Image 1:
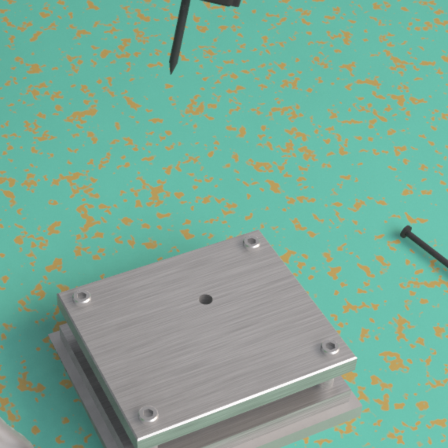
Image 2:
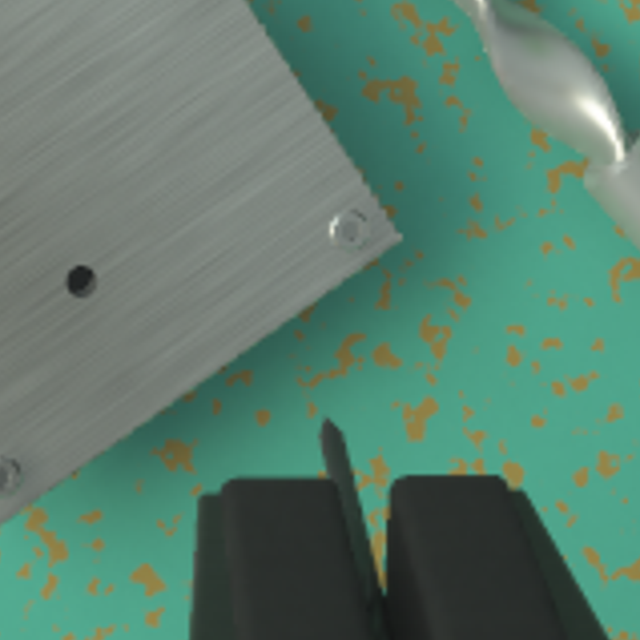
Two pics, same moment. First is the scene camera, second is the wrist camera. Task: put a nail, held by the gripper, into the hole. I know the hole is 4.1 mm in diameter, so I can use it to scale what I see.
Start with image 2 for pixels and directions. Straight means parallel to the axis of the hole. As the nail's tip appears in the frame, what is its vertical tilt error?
Tip tilted up
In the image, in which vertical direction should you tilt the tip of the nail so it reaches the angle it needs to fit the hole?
Down
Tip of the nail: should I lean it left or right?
Left.
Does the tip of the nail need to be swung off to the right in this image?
No.
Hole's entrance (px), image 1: x=205, y=299
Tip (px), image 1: x=170, y=74
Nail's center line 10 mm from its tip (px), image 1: x=178, y=35
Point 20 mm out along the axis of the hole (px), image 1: x=208, y=248
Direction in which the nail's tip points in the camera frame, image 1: [-0.21, 0.88, 0.44]
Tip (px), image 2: x=326, y=417
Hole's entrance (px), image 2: x=81, y=281
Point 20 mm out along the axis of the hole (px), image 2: x=104, y=307
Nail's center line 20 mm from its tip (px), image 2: x=357, y=549
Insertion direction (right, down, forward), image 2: [-0.14, -0.08, 0.99]
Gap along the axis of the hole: 75.4 mm
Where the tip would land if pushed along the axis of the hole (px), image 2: x=169, y=286
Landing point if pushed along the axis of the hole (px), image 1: x=167, y=292
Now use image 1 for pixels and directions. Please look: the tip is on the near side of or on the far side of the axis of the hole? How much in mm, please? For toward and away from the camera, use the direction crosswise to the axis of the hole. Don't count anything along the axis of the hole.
2.3 mm to the far side
